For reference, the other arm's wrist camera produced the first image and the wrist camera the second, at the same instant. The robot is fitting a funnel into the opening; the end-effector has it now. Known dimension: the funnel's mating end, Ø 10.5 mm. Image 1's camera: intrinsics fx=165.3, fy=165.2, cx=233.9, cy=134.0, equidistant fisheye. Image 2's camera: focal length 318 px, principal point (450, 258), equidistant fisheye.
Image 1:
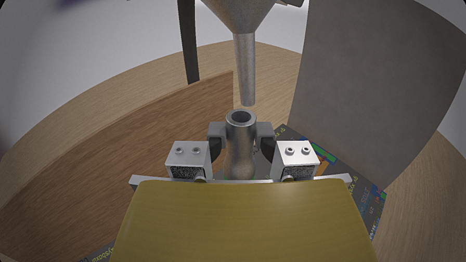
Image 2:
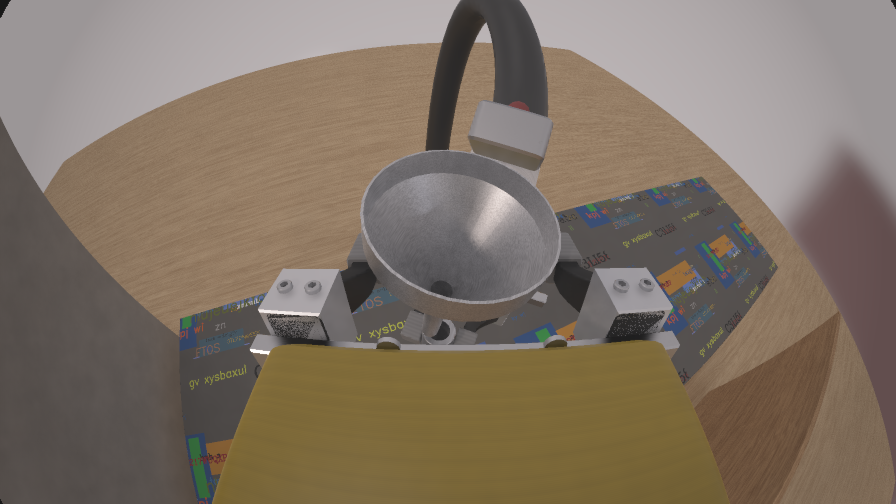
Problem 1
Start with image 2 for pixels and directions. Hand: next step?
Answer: Swing the funnel's rear end 5 deg left, pivoting on its tip. Shift the funnel 5 mm right and 3 mm away from the camera. Then slide it straight in.
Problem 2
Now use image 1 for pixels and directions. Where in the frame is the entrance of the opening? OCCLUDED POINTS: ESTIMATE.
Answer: (241, 116)
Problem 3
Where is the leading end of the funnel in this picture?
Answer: (248, 102)
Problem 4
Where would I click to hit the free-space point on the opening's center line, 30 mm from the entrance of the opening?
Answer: (242, 67)
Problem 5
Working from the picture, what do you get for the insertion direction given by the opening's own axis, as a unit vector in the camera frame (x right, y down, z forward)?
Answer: [0.00, 0.74, 0.67]
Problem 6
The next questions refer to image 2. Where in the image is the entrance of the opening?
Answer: (439, 330)
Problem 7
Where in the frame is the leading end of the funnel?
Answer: (429, 329)
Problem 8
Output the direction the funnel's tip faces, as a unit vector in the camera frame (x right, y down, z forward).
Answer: [-0.17, 0.57, 0.80]
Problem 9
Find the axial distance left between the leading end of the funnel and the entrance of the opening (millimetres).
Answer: 7 mm
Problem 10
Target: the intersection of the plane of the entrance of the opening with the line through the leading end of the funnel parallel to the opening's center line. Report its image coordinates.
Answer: (429, 334)
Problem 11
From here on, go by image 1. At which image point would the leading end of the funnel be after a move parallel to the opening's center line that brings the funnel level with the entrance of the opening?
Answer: (247, 112)
